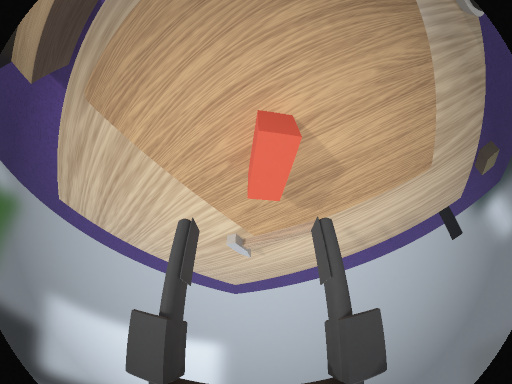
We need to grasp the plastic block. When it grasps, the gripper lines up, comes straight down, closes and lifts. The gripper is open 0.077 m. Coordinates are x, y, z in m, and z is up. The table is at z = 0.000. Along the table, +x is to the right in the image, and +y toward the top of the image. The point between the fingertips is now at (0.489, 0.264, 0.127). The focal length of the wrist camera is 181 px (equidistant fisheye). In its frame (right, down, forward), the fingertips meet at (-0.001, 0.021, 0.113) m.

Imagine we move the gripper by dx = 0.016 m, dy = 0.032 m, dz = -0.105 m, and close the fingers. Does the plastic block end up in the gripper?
No

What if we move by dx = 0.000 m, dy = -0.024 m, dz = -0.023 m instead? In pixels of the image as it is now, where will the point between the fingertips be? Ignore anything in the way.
(255, 217)

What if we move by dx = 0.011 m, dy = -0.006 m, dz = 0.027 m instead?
(274, 269)

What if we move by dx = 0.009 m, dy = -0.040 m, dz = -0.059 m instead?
(264, 196)

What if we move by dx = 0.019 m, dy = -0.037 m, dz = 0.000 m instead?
(279, 248)
